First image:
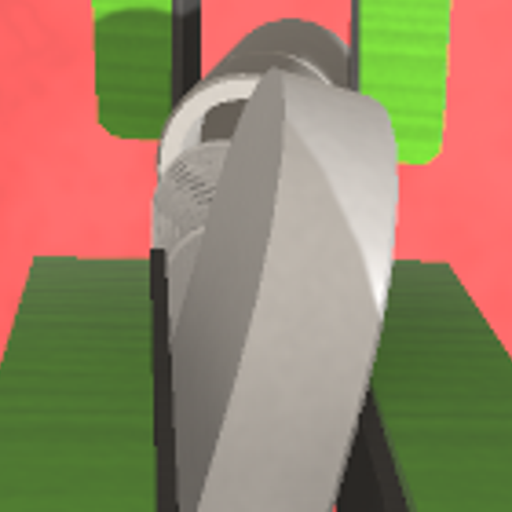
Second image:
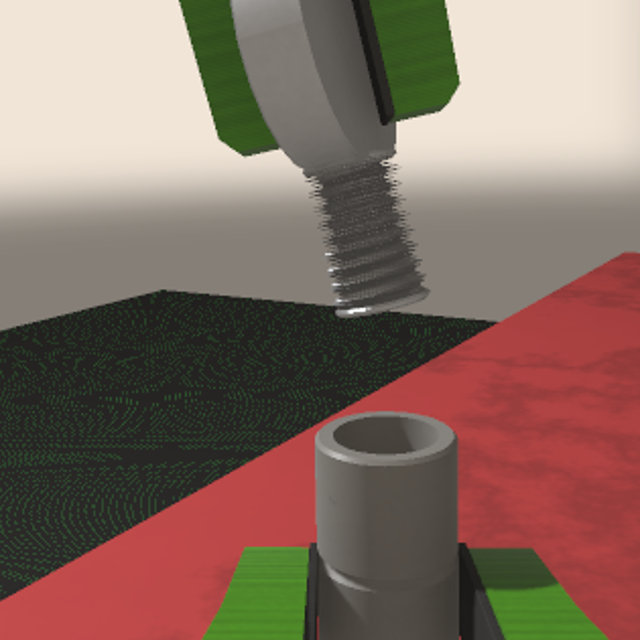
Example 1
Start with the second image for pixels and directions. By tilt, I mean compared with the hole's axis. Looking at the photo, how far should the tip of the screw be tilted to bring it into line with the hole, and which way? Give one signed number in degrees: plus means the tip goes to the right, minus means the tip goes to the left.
-12°
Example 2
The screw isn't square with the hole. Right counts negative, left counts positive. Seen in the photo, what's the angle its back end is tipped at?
12°
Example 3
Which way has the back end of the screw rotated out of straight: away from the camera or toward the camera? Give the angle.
Away from the camera, 5°
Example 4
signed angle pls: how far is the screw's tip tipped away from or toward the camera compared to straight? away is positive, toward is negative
-5°
